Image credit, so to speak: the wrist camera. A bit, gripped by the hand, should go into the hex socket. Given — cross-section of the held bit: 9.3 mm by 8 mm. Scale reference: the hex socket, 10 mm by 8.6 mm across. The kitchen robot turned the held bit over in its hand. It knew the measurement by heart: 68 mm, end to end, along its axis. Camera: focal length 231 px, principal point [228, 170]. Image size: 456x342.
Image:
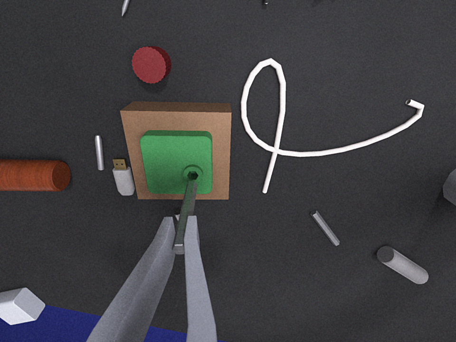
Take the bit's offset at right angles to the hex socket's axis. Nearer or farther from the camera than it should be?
farther

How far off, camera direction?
3.1 mm too far from the camera.
